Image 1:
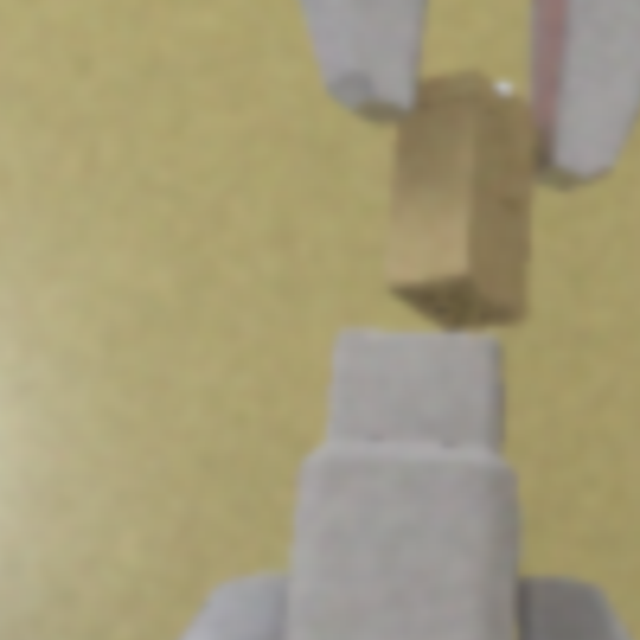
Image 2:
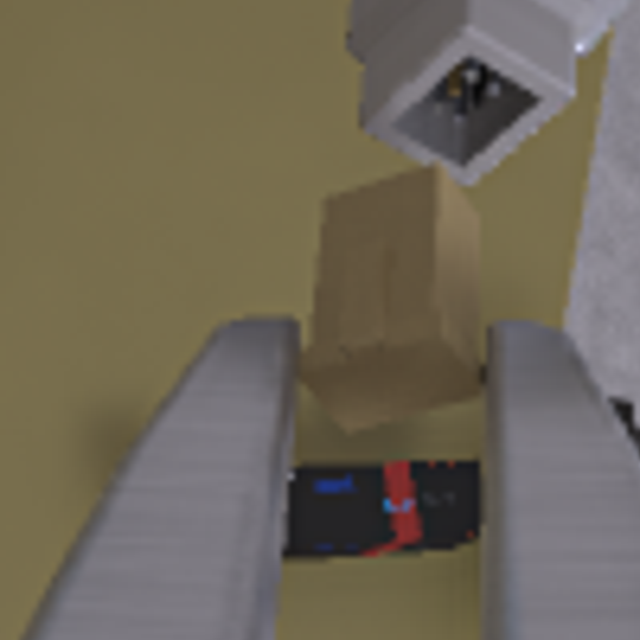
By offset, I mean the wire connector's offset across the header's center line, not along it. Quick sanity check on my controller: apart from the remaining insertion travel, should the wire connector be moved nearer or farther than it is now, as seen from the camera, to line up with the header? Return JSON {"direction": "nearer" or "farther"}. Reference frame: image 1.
{"direction": "nearer"}
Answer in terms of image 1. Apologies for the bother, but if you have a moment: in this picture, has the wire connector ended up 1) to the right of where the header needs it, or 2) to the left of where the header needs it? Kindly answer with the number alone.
1
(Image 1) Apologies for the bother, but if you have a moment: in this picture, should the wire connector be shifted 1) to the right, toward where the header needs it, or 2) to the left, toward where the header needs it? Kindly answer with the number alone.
2
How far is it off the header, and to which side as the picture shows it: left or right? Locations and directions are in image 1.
1.8 mm to the right
